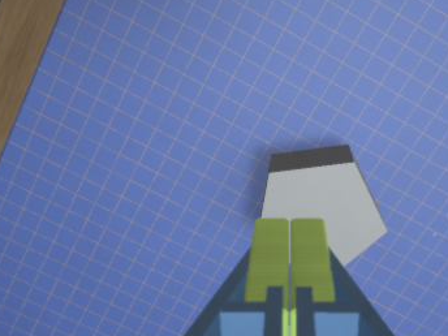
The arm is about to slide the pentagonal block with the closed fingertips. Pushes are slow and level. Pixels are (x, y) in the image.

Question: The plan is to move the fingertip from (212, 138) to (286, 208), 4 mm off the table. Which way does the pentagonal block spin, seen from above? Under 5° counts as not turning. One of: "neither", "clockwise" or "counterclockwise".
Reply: counterclockwise
